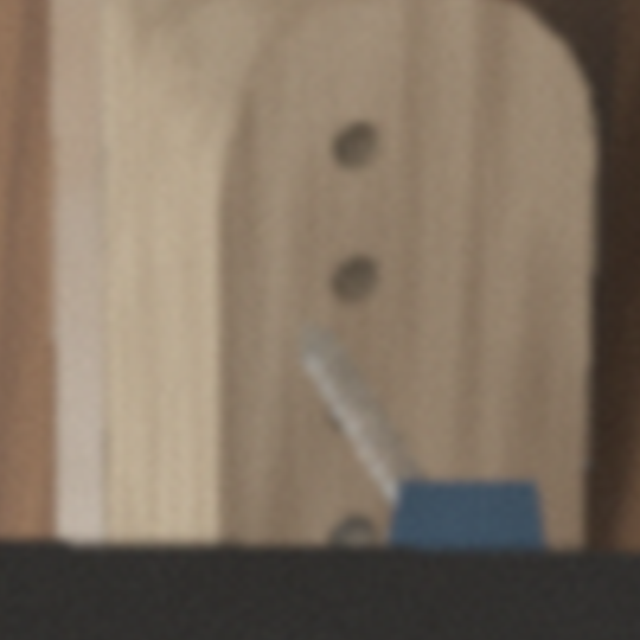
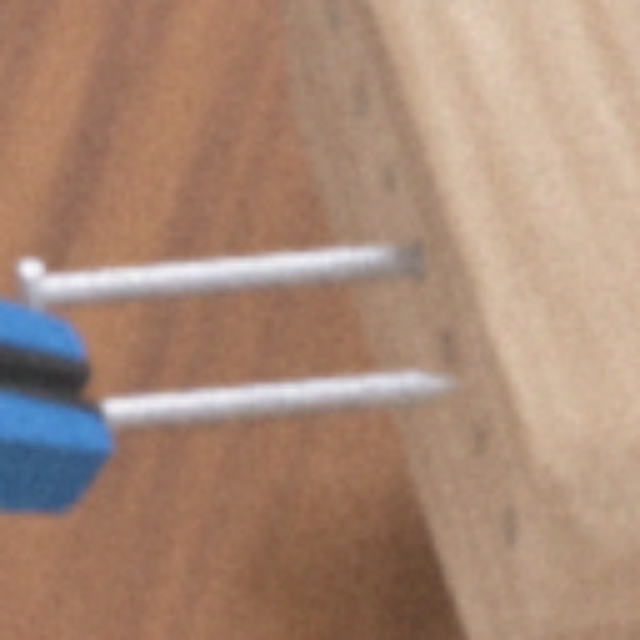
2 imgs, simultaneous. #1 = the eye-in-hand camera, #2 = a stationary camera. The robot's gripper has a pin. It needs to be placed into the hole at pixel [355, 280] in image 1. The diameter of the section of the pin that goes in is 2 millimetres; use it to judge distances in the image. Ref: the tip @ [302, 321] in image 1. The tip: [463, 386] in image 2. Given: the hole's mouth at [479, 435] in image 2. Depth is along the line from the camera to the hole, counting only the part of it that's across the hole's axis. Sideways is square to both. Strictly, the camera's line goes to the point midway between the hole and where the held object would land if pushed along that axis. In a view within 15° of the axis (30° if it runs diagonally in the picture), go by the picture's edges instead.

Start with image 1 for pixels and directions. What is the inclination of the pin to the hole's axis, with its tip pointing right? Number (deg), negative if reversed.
0

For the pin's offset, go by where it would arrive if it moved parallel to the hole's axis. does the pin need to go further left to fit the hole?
no

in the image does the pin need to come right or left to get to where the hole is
right
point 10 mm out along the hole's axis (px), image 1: [418, 370]
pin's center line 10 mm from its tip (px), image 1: [363, 416]
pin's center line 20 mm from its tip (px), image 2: [147, 415]
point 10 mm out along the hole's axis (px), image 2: [322, 450]
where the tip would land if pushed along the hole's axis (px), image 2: [481, 384]
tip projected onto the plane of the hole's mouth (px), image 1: [296, 311]
